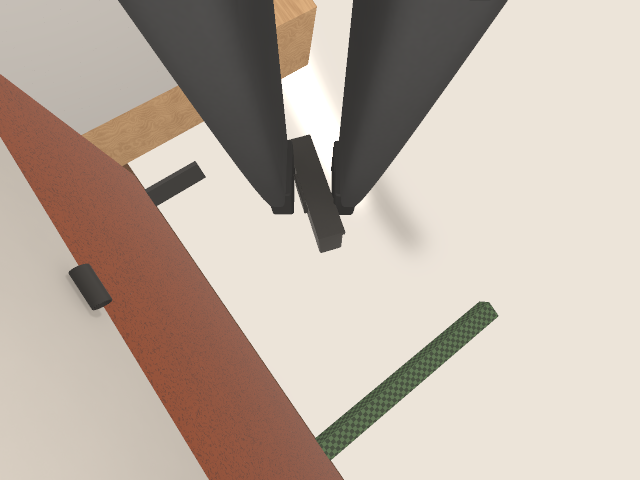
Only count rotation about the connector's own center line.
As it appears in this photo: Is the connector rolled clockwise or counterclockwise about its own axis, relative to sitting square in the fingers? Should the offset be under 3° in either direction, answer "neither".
counterclockwise
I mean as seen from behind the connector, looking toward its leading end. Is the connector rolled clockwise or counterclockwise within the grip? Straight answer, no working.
counterclockwise
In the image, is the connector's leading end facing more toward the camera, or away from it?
away
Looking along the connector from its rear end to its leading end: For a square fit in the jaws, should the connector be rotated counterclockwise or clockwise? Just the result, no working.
clockwise
